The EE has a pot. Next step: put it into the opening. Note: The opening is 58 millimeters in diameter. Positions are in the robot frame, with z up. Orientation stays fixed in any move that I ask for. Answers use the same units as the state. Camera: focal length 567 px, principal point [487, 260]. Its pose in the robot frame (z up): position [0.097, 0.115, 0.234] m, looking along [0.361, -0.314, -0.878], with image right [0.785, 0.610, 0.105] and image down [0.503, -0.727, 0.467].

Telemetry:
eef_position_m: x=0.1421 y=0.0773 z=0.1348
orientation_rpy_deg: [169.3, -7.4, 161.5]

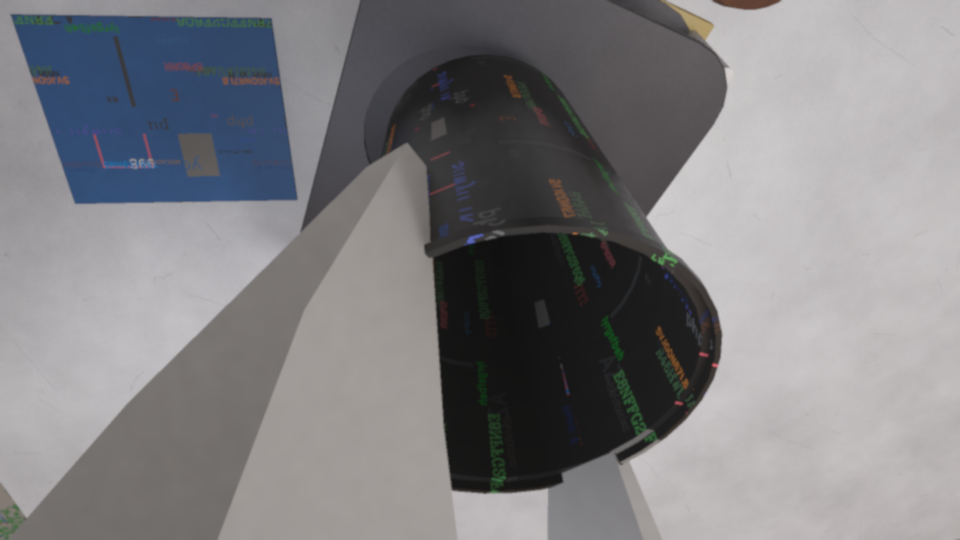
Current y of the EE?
0.0773 m
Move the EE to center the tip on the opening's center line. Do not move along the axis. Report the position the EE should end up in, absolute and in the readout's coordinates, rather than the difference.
x=0.1398 y=0.0716 z=0.1337
